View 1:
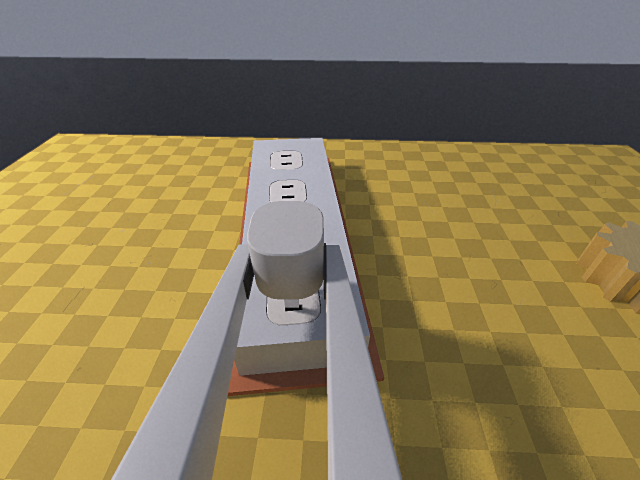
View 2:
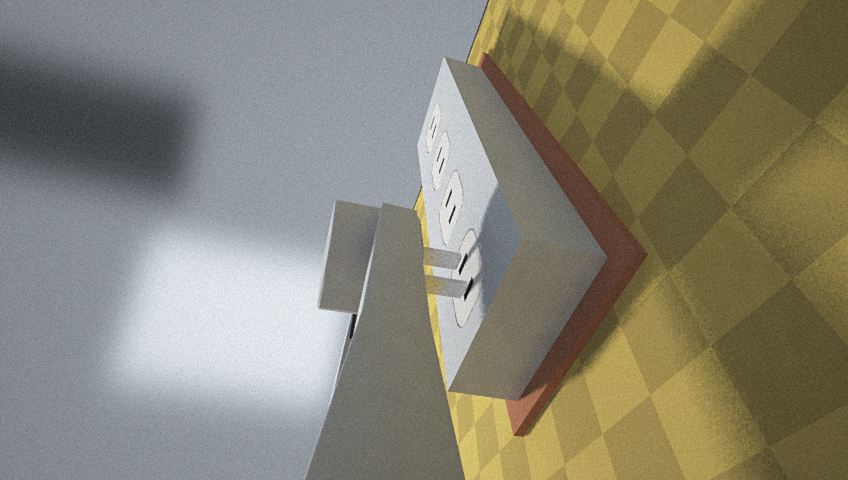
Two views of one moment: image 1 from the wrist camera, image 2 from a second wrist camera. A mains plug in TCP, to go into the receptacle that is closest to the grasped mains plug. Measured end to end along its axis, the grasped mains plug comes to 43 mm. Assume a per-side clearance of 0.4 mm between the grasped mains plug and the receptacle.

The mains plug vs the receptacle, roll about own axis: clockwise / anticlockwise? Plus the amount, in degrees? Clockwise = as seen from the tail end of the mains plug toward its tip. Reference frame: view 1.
6 degrees clockwise
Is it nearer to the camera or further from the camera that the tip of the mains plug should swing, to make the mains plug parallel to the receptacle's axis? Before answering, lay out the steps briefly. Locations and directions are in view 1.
If it were straight, the mains plug would be seen about 40° from end-on
It's seen about 38° from end-on
Its tail end leans 40 - 38 = 2° nearer to the camera, so its tip points further from the camera
So: Nearer
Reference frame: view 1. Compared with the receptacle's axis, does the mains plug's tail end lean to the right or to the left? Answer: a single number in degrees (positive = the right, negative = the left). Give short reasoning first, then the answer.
Tip at (293, 295)
30 mm back along its center line: (288, 249)
If it were straight, that would be at (289, 247)
The difference has a component of 0.7 px to the left
At about 2.5 px/mm, that's 0.7 / 2.5 = 0.3 mm
Its tail end leans asin(0.3 / 30) = 1° that way, so its tip points to the right
So: -1
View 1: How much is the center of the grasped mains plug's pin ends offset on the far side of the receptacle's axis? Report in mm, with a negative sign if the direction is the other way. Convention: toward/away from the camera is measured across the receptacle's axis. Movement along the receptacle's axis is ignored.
0.0
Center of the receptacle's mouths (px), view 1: (293, 296)
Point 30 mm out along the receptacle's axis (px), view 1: (289, 249)
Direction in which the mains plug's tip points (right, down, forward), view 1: [0.00, 0.73, 0.69]
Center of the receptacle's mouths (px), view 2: (465, 276)
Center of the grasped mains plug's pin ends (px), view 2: (461, 275)
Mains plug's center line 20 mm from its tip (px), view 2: (400, 265)
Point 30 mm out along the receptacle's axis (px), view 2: (372, 258)
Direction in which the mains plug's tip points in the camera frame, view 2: [0.96, 0.17, 0.23]
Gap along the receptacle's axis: 1.3 mm
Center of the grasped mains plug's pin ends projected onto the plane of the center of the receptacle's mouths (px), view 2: (465, 276)
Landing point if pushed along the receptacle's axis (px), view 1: (293, 296)
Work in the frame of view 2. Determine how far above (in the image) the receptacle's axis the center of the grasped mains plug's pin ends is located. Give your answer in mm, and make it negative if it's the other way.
0.0
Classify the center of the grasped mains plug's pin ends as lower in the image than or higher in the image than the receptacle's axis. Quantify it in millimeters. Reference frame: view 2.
0.0 mm
